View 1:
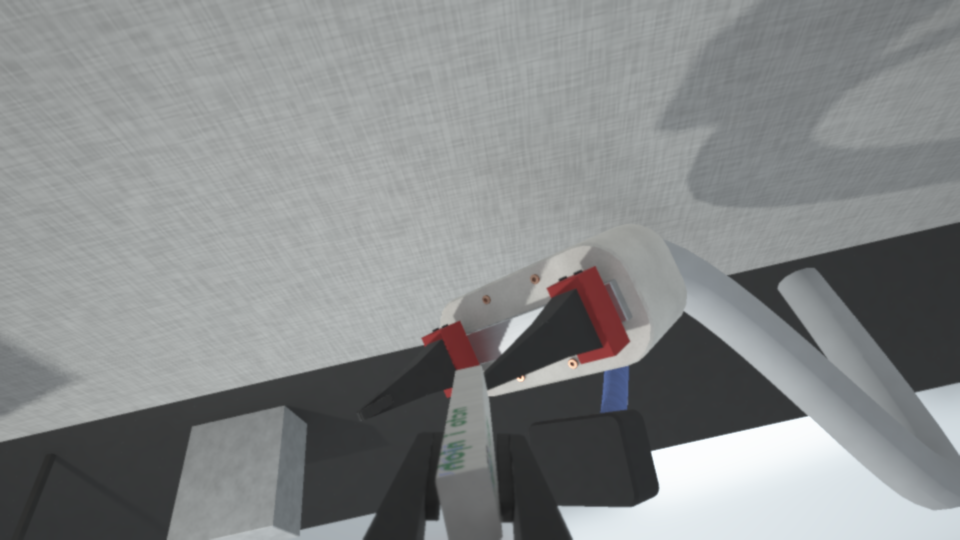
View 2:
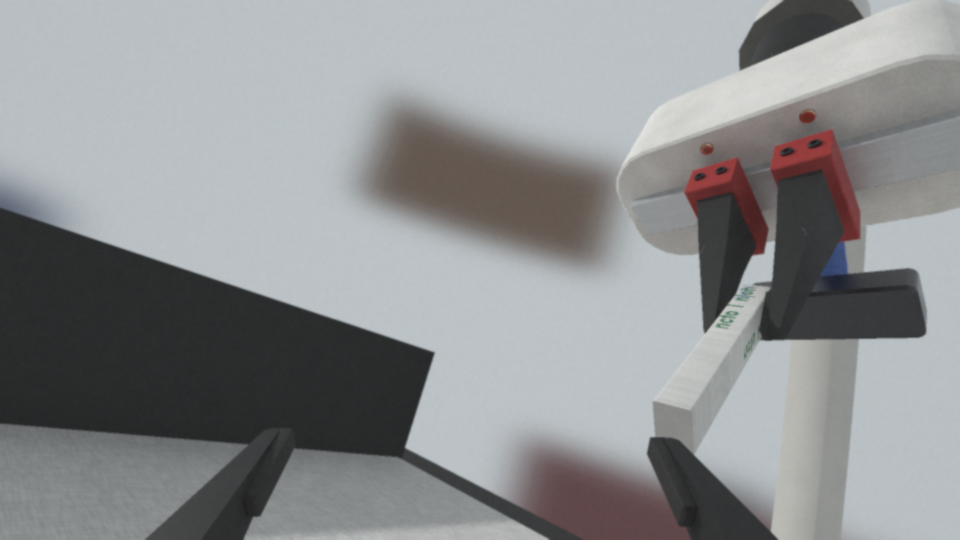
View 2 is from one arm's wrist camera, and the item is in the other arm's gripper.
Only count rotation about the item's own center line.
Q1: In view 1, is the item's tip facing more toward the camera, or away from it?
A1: Away
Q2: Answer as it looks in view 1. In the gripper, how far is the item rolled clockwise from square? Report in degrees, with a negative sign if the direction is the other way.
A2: -14
